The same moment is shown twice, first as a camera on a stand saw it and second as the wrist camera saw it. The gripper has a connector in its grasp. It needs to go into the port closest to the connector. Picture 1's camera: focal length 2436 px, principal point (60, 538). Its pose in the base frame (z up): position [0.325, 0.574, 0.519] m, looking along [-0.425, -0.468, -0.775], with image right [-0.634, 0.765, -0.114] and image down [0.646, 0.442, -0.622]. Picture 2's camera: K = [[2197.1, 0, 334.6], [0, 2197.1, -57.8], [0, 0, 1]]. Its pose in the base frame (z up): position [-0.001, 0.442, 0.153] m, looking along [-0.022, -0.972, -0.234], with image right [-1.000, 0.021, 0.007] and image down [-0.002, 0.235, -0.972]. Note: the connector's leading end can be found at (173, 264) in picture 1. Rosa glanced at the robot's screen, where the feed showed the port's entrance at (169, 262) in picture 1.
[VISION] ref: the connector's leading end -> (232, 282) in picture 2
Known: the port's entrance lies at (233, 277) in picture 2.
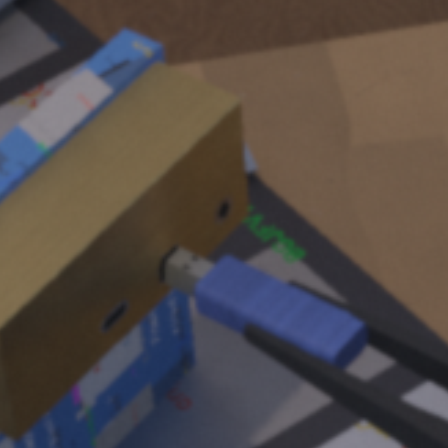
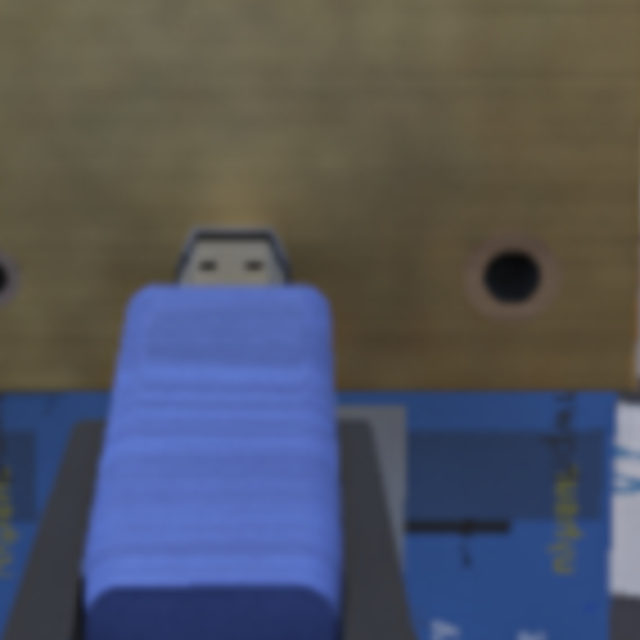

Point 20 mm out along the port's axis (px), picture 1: (233, 294)
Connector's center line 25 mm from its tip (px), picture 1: (253, 303)
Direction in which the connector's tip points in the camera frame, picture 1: [-0.77, -0.44, 0.47]
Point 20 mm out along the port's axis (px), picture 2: (226, 385)
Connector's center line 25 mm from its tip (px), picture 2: (224, 424)
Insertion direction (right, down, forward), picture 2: [-0.02, -0.23, 0.97]
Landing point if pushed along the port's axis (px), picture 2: (233, 277)
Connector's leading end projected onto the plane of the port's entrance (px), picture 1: (169, 262)

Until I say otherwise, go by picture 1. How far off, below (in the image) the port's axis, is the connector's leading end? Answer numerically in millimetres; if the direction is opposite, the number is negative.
0

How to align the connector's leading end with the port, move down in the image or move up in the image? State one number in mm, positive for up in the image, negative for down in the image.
0
